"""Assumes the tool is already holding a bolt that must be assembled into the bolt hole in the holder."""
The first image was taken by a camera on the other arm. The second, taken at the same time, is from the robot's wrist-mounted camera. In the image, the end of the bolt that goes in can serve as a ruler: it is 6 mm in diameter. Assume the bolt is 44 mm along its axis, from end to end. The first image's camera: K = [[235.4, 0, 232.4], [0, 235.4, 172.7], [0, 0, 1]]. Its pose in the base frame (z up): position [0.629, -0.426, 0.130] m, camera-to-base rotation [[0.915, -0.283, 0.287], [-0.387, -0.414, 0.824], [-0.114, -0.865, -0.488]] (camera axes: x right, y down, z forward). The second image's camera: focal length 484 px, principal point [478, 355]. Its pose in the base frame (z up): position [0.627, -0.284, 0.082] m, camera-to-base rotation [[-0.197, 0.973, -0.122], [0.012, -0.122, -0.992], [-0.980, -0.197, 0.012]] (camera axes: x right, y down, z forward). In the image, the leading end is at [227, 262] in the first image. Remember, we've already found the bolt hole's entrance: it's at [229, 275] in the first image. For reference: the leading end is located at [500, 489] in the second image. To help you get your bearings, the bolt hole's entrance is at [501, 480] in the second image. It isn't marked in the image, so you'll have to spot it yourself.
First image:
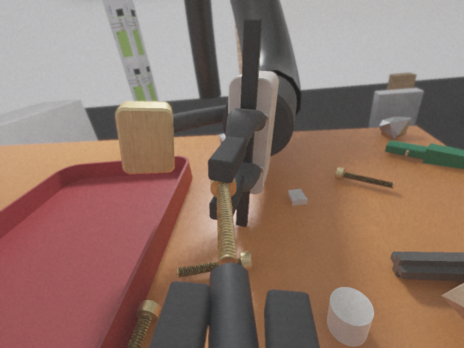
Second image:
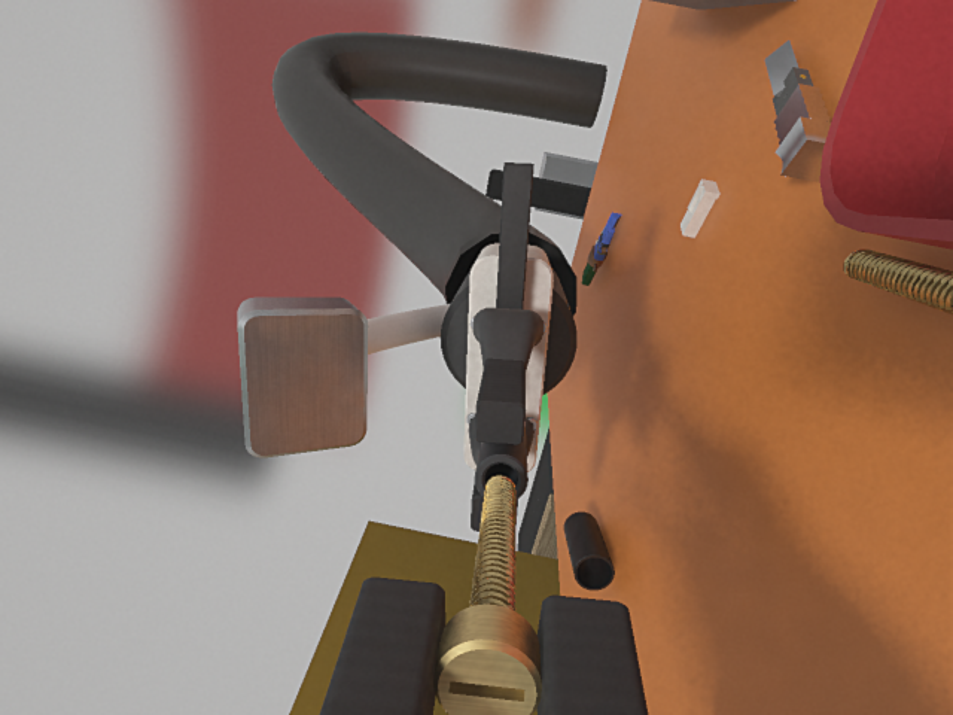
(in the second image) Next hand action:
It's lined up and straight, so slide it straight in.
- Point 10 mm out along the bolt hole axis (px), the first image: [227, 247]
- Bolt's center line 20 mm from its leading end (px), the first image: [225, 217]
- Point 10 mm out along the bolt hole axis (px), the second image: [499, 505]
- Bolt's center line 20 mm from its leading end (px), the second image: [496, 550]
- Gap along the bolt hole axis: 4.1 mm
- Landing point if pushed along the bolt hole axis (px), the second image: [501, 479]
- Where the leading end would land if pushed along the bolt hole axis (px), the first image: [228, 275]
